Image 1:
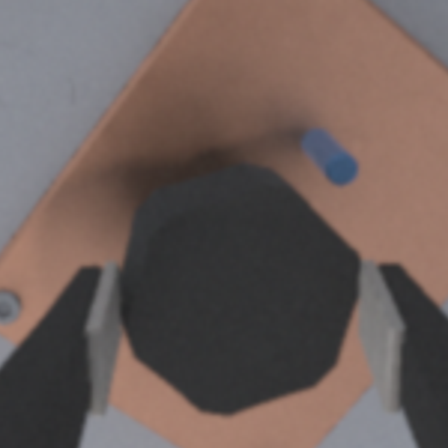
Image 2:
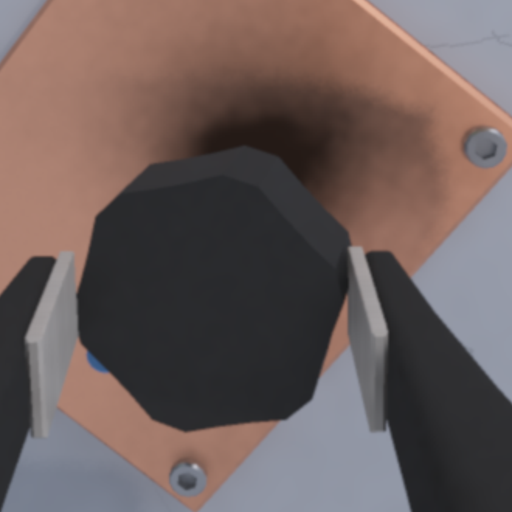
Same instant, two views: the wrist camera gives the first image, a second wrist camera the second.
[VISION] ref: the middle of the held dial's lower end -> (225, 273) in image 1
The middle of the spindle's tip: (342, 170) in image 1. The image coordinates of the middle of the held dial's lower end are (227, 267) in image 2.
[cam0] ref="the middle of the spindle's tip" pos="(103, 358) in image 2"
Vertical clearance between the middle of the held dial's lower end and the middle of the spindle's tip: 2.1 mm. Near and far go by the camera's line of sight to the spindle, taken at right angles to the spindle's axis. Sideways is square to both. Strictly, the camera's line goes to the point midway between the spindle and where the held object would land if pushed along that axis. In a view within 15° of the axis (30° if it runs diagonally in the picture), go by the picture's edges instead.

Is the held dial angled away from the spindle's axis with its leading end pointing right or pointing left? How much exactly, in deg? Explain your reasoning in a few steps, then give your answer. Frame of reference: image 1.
Leading end at (225, 273)
10 mm back along its center line: (241, 297)
If it were straight, that would be at (234, 297)
The difference has a component of 6.8 px right
At about 6.92 px/mm, that's 6.8 / 6.92 = 1.0 mm
Its rear end leans asin(1.0 / 10) = 6° that way, so its leading end points left
Answer: left, 6°

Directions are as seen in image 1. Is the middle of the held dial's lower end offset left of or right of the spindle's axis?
left

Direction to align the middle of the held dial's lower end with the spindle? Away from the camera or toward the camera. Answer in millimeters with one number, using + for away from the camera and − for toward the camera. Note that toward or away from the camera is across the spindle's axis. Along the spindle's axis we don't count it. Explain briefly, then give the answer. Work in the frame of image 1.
Image 1: leading end at (225, 273), spindle at (342, 170)
Image 2: leading end at (227, 267), spindle at (103, 358)
Let g be the gap along the axis, d the offset away from image 1's camera, and s the offset to the right in image 1
s ≈ -23.3 mm
In image 1 it looks -0.7 mm out along the axis: 0.34 g + 0.92 d + 0.21 s = -0.7
In image 2 it looks -17.7 mm out along the axis: 0.49 g - 0.48 d + 0.73 s = -17.7
Solving: g = 2.2 mm, d = 3.7 mm
Answer: -3.7
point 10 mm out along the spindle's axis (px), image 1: (359, 188)
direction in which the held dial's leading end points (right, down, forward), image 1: [-0.23, -0.35, 0.91]
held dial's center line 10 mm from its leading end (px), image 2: (209, 297)
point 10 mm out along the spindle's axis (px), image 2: (86, 392)
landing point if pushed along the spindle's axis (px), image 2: (229, 262)
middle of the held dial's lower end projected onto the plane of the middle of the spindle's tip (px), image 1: (223, 269)

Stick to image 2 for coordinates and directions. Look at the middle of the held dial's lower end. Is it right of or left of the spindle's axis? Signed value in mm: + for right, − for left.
11.2

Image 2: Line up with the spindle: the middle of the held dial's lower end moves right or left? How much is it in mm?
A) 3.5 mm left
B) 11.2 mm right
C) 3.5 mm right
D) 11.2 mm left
D
